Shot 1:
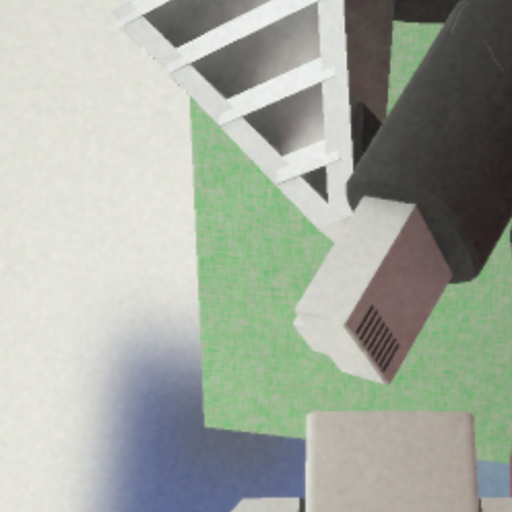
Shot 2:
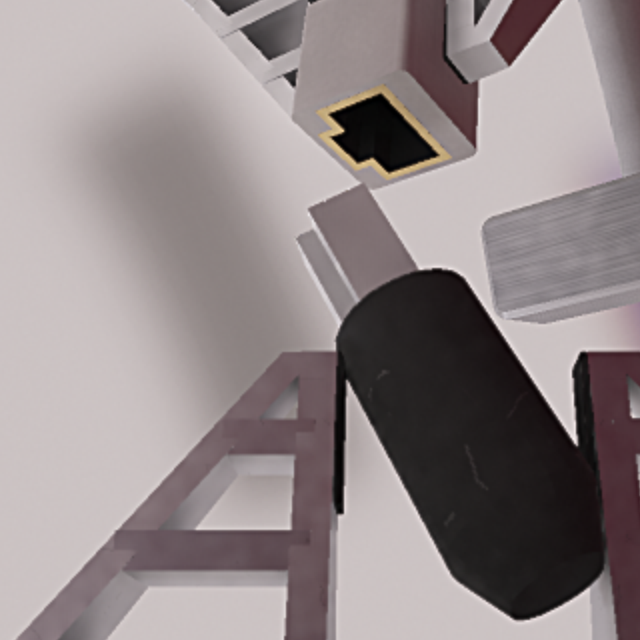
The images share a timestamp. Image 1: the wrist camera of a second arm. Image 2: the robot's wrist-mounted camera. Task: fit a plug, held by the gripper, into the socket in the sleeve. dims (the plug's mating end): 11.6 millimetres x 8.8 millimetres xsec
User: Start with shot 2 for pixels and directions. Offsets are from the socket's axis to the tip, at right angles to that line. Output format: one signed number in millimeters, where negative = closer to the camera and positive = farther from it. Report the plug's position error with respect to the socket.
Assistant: 2.6
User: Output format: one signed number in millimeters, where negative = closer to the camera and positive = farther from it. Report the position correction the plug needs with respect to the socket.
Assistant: -2.6
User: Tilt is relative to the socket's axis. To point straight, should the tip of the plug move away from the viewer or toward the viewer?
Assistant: toward
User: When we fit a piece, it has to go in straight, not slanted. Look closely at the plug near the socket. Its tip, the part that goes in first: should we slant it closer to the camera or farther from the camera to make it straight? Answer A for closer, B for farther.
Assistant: A
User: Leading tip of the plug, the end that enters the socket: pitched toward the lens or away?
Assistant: Away
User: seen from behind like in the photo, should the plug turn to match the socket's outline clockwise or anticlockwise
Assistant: anticlockwise
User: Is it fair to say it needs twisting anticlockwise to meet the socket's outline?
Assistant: Yes
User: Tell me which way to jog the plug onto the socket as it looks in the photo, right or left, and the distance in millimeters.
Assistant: Right, 3.4 millimeters
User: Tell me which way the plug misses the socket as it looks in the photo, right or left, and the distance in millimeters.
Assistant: Left, 3.4 millimeters
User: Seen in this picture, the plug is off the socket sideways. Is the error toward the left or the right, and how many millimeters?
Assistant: Toward the left, 3.4 mm
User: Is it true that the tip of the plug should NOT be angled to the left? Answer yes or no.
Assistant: yes
